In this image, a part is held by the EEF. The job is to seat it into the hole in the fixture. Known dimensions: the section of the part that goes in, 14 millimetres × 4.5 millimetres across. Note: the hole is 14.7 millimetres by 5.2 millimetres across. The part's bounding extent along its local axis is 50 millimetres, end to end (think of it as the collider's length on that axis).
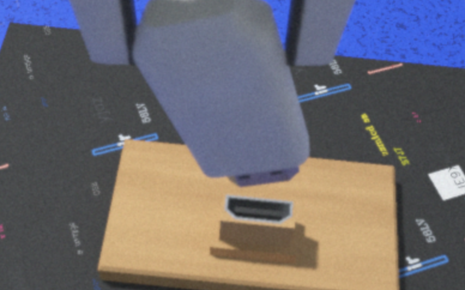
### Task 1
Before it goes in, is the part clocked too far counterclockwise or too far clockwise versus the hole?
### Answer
counterclockwise
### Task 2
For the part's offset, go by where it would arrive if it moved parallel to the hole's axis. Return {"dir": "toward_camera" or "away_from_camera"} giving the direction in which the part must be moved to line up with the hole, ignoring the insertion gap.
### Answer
{"dir": "away_from_camera"}
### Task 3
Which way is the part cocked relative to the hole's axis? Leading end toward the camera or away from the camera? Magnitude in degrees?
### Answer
away, 8°
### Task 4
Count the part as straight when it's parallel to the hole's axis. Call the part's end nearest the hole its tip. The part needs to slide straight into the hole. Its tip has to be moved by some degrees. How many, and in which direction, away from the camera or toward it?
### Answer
8 degrees, toward the camera.
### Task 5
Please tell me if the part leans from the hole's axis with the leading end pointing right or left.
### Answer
right
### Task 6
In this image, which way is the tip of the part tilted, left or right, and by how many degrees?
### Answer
Right, 16 degrees
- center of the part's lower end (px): (264,174)
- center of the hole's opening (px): (258,209)
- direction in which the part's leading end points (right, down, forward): [0.24, 0.41, 0.88]
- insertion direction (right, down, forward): [-0.05, 0.50, 0.87]
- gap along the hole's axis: 25.1 mm
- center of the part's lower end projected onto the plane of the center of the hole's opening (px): (254,234)
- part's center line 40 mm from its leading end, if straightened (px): (288,26)
